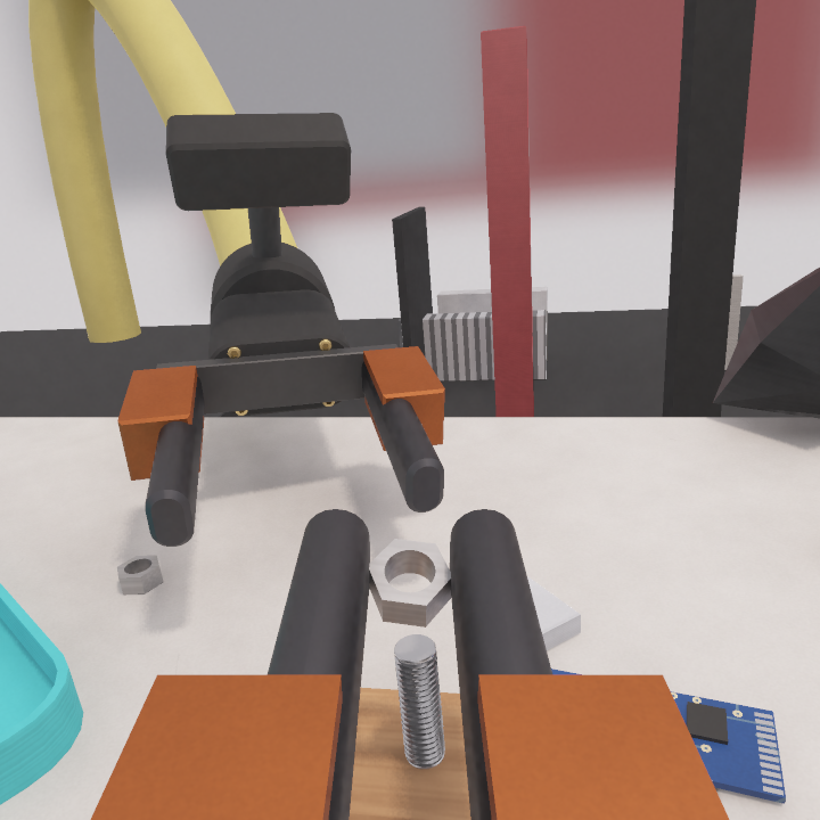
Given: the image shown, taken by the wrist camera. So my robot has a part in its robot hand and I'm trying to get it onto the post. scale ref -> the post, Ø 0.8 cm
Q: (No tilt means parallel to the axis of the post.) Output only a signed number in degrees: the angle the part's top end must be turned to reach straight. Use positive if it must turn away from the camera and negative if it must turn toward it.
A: 20

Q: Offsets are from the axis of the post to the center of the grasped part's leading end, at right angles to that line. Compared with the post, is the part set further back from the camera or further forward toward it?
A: Further back

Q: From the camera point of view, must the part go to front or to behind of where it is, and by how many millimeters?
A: To front, 1.1 mm

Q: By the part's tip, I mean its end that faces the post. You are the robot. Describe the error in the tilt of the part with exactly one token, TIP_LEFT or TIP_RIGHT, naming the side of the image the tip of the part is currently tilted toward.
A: TIP_LEFT

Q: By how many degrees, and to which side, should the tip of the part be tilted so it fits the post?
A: 3° to the right

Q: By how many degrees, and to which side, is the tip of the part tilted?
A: 3° to the left
